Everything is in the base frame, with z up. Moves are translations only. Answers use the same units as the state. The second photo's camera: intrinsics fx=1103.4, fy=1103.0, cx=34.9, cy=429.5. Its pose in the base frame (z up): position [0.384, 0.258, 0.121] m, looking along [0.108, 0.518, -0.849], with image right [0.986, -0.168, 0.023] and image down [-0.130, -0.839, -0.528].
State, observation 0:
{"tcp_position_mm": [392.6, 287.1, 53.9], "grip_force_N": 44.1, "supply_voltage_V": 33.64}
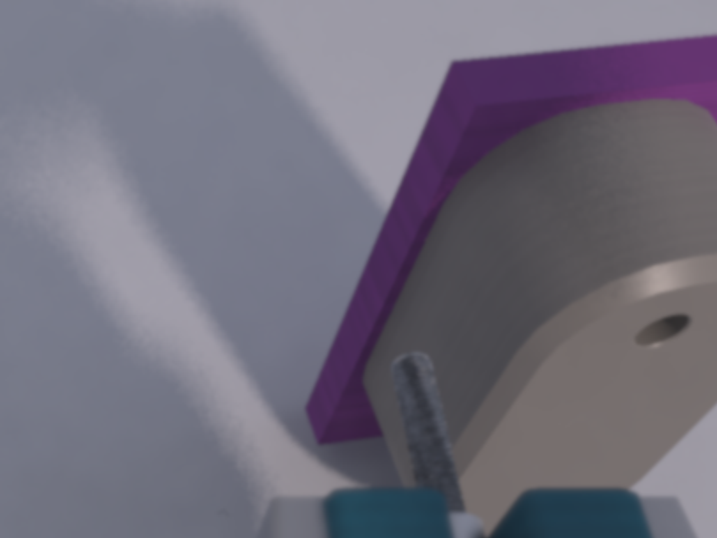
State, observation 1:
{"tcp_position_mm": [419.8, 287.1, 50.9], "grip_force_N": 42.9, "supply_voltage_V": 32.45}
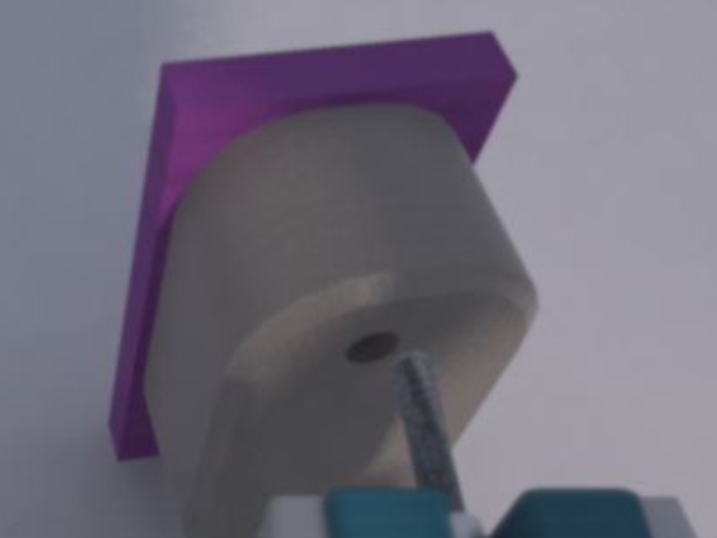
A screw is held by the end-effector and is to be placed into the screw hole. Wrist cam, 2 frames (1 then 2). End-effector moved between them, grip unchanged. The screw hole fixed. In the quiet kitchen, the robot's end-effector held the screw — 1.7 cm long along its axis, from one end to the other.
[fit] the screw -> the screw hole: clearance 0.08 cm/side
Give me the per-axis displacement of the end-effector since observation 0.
[27.2, 0.0, -3.0]

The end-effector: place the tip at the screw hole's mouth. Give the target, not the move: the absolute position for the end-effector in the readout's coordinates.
[419.4, 291.4, 46.9]

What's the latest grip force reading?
42.9 N
